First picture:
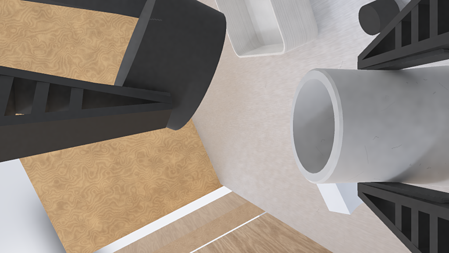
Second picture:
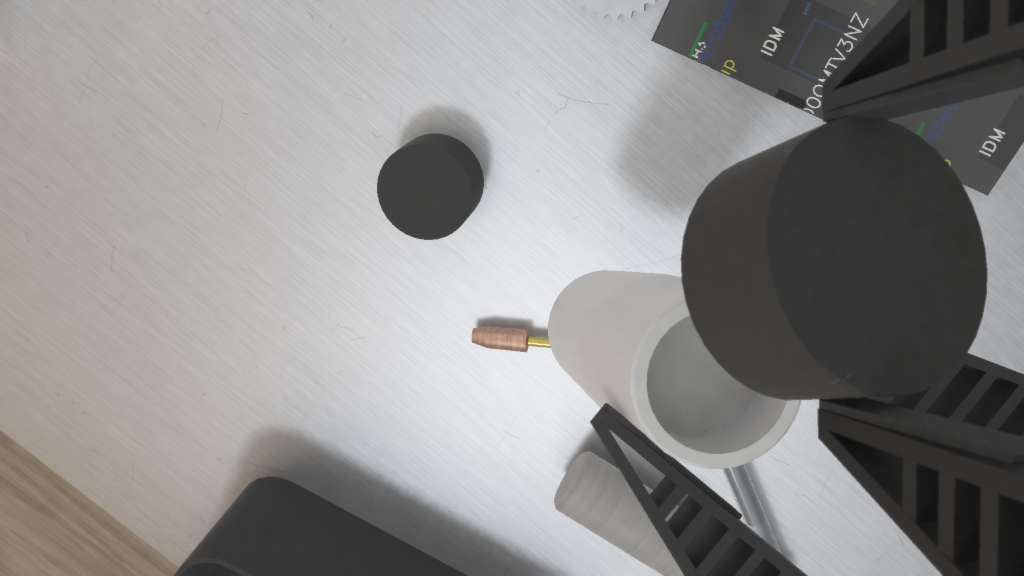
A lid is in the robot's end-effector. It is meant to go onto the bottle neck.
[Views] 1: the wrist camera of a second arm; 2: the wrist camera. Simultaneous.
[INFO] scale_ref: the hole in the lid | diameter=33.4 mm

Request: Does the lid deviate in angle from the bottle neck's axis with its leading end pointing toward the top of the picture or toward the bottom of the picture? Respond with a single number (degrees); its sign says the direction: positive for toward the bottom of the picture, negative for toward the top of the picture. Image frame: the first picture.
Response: 20

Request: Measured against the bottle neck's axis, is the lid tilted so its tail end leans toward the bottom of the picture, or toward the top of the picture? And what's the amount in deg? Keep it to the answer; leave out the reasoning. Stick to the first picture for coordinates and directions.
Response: 20 deg up

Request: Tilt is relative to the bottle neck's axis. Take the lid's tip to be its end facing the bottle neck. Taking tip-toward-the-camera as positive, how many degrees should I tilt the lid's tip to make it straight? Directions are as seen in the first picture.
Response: 7 degrees

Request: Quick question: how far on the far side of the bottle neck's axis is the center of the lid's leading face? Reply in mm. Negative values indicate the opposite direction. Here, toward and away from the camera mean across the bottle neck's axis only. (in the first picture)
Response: 13.0

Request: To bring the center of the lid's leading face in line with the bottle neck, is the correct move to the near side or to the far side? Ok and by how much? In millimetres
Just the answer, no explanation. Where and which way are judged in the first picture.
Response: 13.0 mm to the near side
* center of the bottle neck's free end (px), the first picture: (311, 126)
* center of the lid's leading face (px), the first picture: (196, 71)
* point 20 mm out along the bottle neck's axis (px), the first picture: (243, 126)
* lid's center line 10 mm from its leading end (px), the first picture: (165, 58)
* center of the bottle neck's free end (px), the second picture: (718, 381)
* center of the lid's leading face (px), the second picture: (785, 276)
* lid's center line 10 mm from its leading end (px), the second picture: (831, 265)
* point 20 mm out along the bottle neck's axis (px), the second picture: (753, 397)
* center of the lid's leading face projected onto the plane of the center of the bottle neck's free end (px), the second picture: (724, 273)
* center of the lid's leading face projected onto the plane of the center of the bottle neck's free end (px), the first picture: (294, 75)

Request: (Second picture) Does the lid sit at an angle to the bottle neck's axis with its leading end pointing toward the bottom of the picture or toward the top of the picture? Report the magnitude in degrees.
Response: 14 deg down
